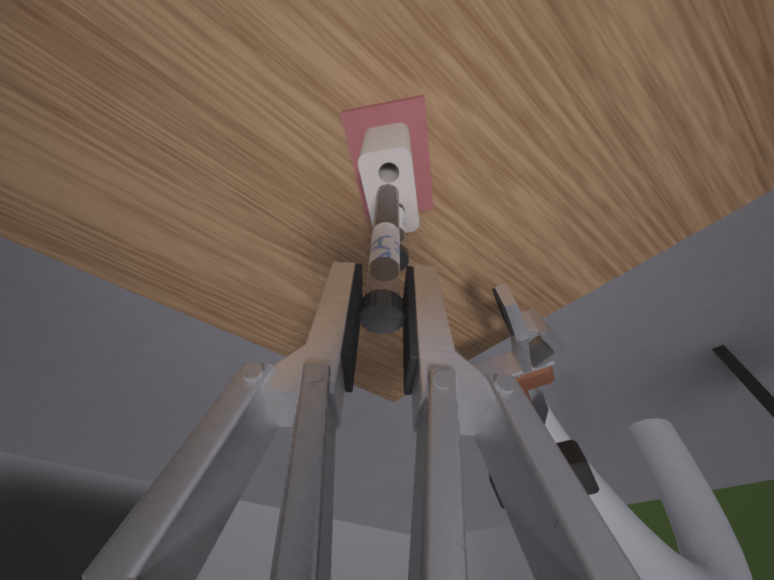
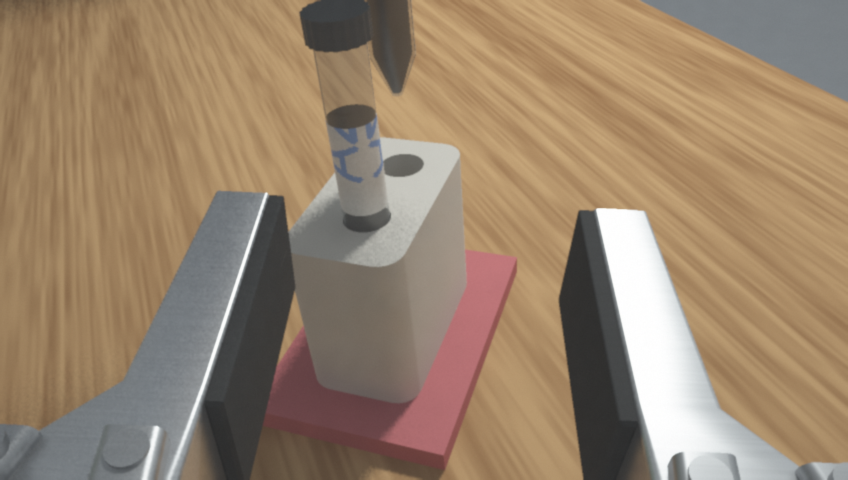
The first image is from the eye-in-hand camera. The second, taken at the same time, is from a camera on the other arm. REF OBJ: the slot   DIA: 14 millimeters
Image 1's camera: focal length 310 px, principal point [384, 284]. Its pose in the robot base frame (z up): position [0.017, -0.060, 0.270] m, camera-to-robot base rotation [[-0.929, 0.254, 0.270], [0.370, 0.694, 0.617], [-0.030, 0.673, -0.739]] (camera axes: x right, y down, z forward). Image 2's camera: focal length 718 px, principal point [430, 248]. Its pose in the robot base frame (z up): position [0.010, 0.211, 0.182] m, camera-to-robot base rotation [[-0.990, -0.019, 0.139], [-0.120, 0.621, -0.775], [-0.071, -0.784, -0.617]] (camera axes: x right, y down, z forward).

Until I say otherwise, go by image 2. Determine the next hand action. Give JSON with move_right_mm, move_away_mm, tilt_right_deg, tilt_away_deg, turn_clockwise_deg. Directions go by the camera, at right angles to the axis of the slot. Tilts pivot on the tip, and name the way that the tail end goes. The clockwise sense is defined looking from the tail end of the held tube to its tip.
{"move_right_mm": -1.0, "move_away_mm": -1.4, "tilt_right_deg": 0, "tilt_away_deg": 0, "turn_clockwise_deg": 0}
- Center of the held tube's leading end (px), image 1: [388, 185]
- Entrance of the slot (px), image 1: [388, 172]
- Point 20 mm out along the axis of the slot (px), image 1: [388, 185]
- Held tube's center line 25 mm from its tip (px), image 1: [387, 205]
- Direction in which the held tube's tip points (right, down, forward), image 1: [0.03, -0.67, 0.74]
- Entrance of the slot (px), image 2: [401, 165]
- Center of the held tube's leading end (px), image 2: [397, 93]
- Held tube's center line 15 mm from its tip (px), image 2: [391, 45]
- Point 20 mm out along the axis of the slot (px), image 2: [395, 108]
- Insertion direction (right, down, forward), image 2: [0.07, 0.78, 0.62]
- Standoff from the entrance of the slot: 23.9 mm
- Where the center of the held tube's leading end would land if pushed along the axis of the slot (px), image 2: [404, 162]
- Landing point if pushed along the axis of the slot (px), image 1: [388, 170]
